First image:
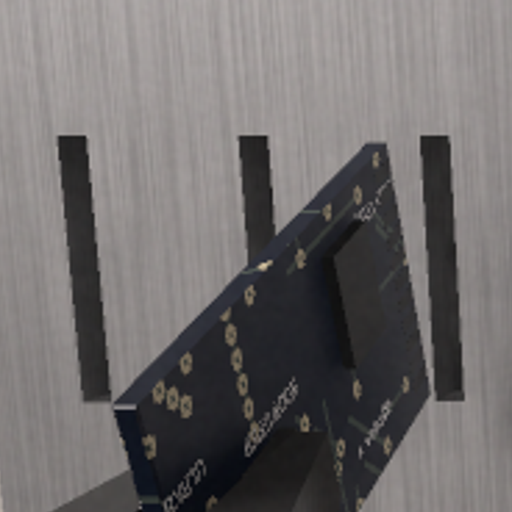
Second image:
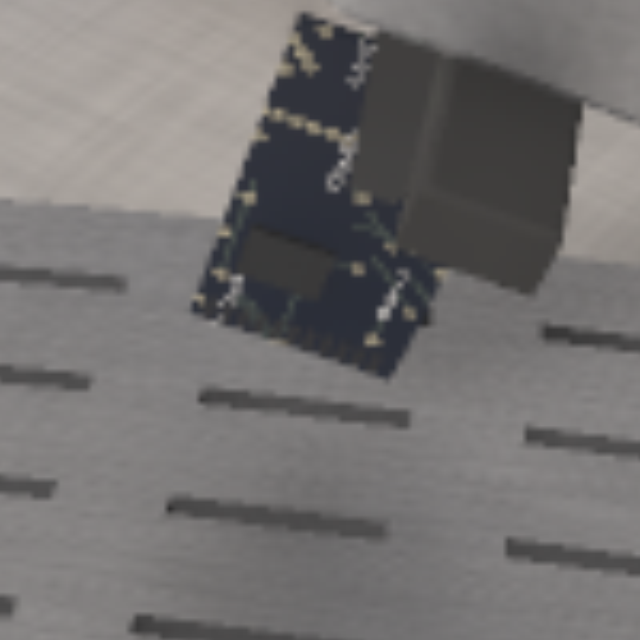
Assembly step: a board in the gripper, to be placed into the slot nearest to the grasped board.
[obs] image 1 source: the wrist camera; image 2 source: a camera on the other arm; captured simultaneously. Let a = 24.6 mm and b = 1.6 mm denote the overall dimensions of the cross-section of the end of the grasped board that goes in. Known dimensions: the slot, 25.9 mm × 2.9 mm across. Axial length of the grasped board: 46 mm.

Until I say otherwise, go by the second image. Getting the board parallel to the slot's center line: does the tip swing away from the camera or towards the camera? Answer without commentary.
Towards
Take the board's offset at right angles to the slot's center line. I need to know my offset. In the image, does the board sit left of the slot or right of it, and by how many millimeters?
Left of it, 1.1 mm
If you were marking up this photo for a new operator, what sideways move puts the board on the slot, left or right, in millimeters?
Right, 1.1 mm
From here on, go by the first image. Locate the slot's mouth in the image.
[442, 270]
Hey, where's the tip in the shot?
[401, 272]
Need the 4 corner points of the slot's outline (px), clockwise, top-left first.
[419, 135], [449, 135], [464, 401], [435, 401]
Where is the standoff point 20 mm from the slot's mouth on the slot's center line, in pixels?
[365, 296]
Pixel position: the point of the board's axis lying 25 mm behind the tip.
[297, 409]
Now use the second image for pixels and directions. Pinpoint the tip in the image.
[291, 343]
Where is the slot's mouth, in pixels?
[304, 407]
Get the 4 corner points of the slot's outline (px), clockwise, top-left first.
[202, 386], [412, 411], [408, 429], [197, 403]
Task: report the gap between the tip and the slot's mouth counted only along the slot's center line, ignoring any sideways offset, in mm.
11.1 mm
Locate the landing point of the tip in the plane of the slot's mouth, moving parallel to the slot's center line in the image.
[295, 406]
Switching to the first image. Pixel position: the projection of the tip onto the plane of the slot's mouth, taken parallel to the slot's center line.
[441, 259]
